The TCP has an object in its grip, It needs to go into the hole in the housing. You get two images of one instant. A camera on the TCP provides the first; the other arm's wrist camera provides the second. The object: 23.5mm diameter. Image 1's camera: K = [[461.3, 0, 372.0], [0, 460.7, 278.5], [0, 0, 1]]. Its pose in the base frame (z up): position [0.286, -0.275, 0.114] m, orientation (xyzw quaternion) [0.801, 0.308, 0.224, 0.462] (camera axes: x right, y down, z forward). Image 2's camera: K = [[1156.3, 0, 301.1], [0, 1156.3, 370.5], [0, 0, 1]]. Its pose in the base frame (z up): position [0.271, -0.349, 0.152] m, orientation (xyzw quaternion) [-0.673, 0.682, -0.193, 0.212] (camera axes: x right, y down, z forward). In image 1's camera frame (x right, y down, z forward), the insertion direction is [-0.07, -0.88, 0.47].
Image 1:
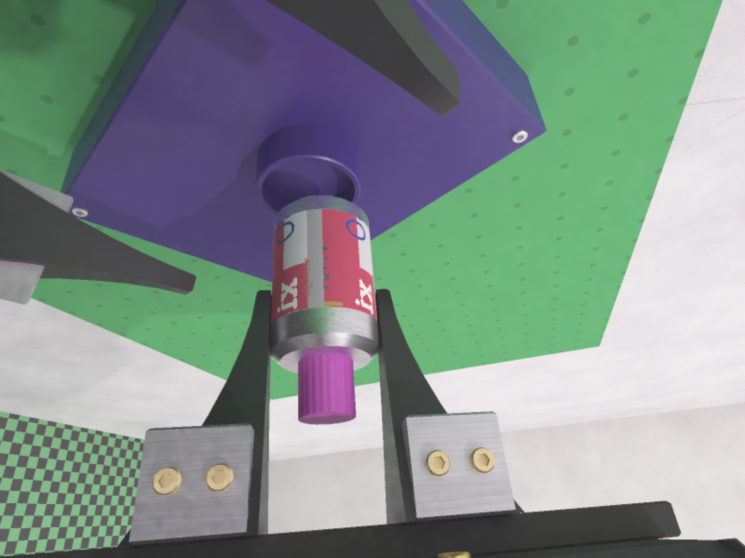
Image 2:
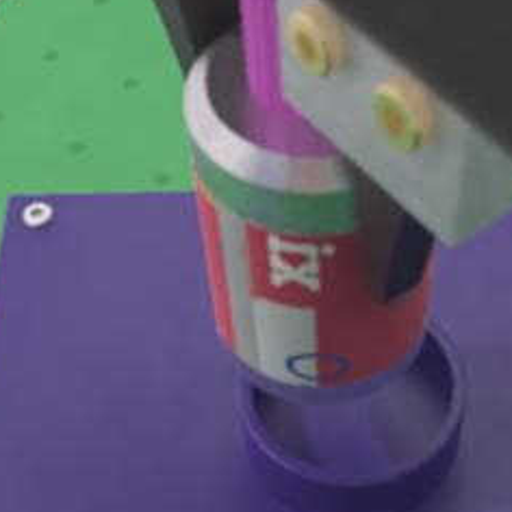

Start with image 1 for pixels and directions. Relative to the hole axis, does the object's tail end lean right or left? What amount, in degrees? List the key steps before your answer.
Leading end at (321, 219)
30 mm back along its center line: (324, 329)
If it were straight, that would be at (324, 329)
The difference has a component of 0.0 px right
At about 4.51 px/mm, that's 0.0 / 4.51 = 0.0 mm
Its tail end leans asin(0.0 / 30) = 0° that way
So: 0°

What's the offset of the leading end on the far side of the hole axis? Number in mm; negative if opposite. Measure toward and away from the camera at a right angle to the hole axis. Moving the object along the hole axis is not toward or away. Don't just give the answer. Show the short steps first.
Image 1: leading end at (321, 219), hole at (308, 193)
Image 2: leading end at (322, 326), hole at (351, 382)
Let g be the gap along the axis, d the offset away from image 1's camera, and s the offset to the right in image 1
s ≈ 3.2 mm
In image 1 it looks 6.5 mm out along the axis: 0.78 g + 0.63 d - 0.01 s = 6.5
In image 2 it looks -3.5 mm across the axis (right is positive): 0.75 d - 0.66 s = -3.5
Solving: g = 9.9 mm, d = -1.9 mm
So: -1.9
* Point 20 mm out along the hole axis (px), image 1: (309, 257)
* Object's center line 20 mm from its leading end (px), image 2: (319, 210)
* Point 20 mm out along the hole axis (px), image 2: (353, 280)
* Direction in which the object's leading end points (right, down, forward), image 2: [0.03, 0.55, 0.84]
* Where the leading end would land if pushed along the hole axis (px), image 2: (323, 373)
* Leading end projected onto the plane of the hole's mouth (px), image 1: (321, 188)
